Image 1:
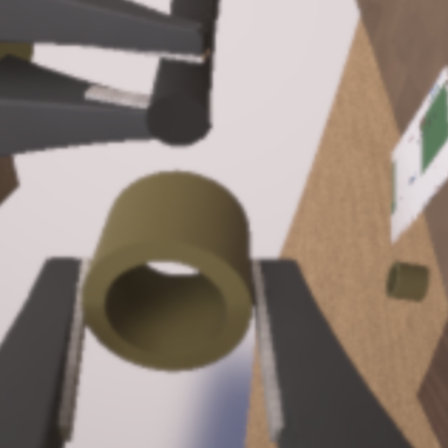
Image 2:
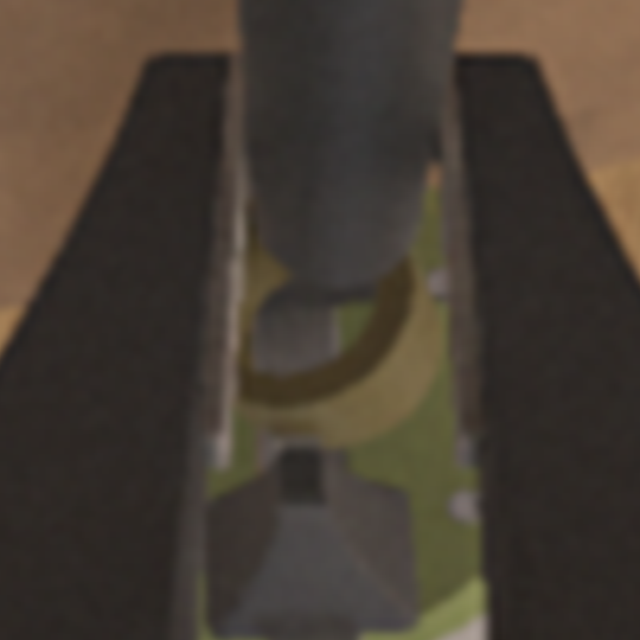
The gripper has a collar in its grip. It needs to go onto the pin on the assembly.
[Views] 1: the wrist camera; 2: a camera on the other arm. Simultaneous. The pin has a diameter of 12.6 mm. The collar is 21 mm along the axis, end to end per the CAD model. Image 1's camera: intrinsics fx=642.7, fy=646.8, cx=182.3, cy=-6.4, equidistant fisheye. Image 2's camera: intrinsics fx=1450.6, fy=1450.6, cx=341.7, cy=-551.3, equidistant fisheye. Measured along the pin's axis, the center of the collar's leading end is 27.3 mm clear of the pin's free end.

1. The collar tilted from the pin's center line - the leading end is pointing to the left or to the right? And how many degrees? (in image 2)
left, 12 degrees
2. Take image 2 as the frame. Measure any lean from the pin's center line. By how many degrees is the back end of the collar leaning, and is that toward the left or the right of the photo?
12°, toward the right.
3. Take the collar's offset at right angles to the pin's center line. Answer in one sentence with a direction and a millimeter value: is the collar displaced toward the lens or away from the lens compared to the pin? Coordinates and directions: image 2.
It is displaced 2.2 mm away from the lens.
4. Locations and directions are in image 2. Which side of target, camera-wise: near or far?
Far.
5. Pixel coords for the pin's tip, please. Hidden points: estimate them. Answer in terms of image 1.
(177,121)
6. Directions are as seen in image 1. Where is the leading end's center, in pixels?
(178,233)
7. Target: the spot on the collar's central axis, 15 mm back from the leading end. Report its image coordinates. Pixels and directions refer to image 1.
(169,286)
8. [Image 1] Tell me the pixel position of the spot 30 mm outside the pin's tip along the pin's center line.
(160,225)
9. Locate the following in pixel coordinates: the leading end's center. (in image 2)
(284,287)
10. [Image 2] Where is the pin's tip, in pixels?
(337,210)
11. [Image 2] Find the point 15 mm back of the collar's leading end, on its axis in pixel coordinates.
(316,327)
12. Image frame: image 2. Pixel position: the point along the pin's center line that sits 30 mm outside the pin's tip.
(330,317)
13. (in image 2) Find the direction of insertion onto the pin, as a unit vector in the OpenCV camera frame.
[0.02, -0.77, -0.63]
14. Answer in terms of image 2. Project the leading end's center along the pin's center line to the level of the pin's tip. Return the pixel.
(280,182)
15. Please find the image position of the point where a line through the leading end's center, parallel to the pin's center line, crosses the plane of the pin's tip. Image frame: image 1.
(189,139)
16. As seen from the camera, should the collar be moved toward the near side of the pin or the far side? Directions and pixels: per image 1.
near
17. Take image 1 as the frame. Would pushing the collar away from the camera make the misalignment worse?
Yes
